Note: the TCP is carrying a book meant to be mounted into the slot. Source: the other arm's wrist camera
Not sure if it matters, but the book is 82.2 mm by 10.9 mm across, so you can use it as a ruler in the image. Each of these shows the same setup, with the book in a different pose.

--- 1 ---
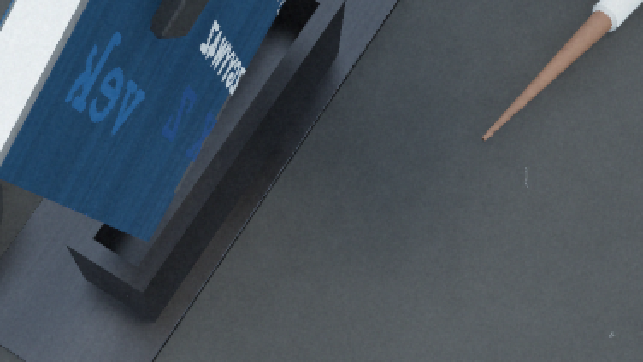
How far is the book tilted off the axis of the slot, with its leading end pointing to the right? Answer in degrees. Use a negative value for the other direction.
10.2
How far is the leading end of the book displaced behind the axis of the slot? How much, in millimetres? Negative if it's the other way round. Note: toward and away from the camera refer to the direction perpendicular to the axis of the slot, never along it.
2
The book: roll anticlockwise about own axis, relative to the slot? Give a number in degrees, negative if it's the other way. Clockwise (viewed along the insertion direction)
0.8
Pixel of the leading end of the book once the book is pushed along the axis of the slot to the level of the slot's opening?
[217, 110]
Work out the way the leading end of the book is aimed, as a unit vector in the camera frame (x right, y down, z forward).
[0.16, -0.07, 0.98]
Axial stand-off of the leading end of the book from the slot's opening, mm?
15 mm

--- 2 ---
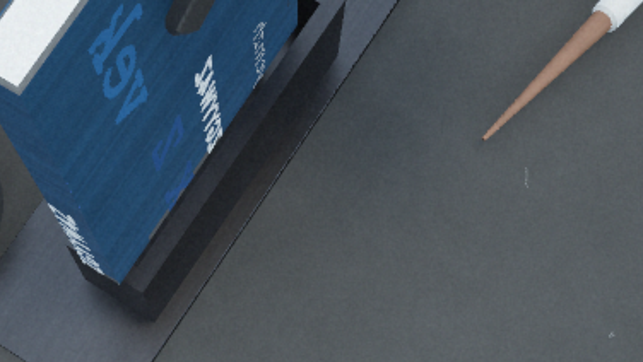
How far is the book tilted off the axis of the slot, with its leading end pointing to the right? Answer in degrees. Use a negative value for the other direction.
1.8
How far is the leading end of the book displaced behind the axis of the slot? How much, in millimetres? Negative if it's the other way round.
-6
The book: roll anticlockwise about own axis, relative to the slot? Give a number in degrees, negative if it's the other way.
0.5
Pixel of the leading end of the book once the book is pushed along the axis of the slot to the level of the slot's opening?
[192, 143]
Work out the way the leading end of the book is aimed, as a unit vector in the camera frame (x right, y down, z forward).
[0.04, 0.18, 0.98]
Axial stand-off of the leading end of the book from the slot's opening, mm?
1 mm

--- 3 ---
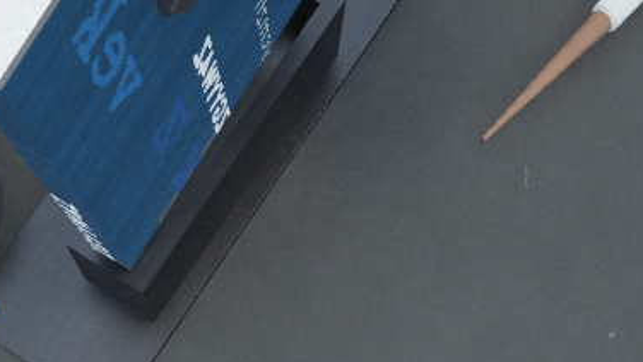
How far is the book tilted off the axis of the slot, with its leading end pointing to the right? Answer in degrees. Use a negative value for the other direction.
5.6
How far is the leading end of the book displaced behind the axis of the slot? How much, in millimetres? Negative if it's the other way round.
-3
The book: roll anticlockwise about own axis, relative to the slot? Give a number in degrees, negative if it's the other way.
1.4
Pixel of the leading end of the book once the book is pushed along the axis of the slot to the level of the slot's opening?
[201, 129]
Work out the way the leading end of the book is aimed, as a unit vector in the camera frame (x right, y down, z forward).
[0.10, 0.15, 0.98]
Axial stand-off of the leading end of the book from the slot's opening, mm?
4 mm

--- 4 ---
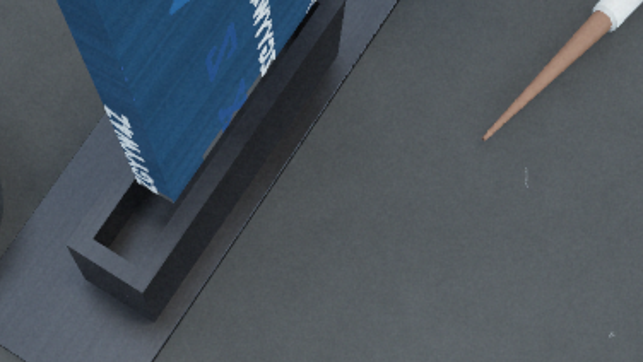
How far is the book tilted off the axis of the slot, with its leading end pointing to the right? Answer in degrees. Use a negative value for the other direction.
4.9
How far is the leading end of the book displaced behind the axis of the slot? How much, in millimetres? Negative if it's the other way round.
13
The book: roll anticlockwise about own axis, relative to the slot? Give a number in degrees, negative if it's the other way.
0.0
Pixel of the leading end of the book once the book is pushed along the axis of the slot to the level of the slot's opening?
[246, 68]
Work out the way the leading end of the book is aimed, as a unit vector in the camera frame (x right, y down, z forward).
[0.10, 0.22, 0.97]
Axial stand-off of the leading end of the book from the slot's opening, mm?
1 mm

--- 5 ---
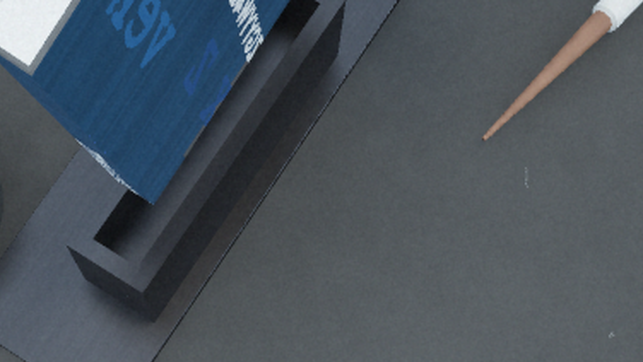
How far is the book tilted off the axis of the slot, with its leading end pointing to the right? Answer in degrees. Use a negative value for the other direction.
6.3
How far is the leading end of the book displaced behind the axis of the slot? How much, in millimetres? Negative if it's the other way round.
9
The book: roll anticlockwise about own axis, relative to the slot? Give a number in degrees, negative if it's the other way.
-2.1
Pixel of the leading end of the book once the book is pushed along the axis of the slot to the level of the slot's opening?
[233, 85]
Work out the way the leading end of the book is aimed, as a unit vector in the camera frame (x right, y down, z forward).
[0.10, -0.01, 0.99]
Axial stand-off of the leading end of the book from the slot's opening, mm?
18 mm

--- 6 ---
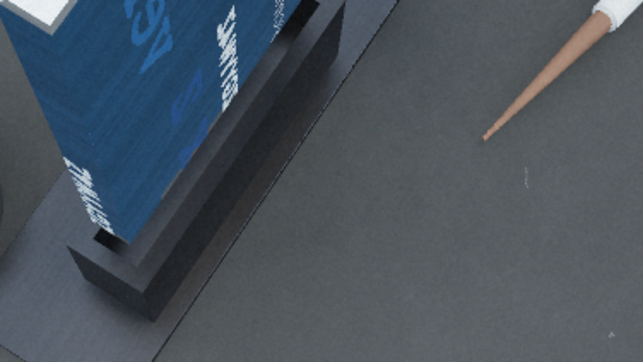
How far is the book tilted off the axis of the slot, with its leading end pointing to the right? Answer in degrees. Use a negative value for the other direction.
0.0
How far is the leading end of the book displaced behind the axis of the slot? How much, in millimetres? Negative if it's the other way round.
0
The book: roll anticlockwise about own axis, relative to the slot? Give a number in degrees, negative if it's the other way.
0.0
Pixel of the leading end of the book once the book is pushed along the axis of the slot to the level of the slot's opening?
[208, 118]
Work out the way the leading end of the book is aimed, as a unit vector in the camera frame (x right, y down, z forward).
[0.01, 0.16, 0.99]
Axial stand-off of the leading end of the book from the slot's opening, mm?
11 mm

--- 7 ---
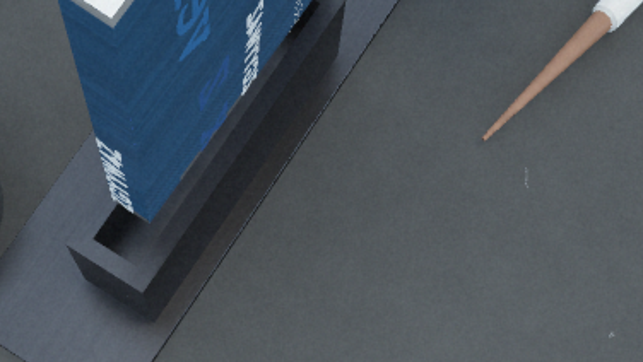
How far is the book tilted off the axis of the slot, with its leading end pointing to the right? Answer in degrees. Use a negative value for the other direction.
-2.6
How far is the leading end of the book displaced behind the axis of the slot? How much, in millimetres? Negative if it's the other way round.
7
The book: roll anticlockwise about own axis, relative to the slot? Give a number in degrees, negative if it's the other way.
-1.1
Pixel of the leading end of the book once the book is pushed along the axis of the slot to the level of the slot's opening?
[226, 92]
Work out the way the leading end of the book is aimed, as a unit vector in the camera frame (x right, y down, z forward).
[-0.04, 0.13, 0.99]
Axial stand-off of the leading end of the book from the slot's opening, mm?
5 mm

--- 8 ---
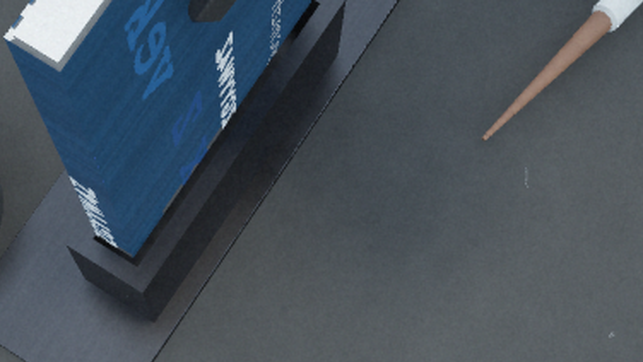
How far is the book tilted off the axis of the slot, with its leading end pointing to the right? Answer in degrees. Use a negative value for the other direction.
0.2
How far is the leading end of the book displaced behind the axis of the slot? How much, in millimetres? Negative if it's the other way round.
0
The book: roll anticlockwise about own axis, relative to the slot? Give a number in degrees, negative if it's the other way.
0.0
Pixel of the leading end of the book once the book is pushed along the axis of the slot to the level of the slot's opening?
[206, 117]
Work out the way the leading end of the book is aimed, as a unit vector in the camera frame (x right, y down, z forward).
[0.01, 0.15, 0.99]
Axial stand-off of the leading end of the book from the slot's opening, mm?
0 mm
